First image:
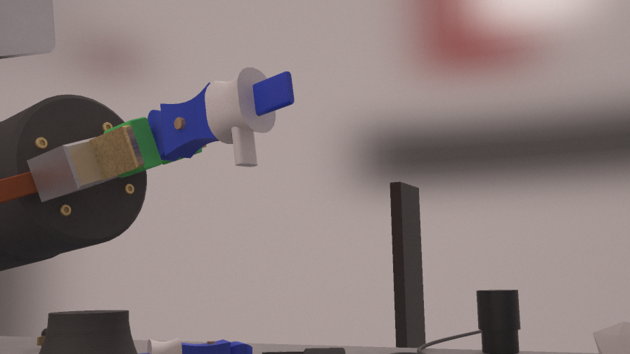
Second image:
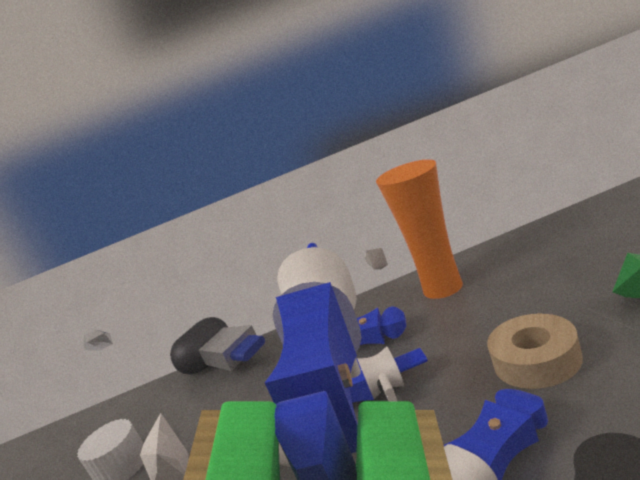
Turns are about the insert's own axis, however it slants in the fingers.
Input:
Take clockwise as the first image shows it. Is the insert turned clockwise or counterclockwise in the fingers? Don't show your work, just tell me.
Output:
Clockwise
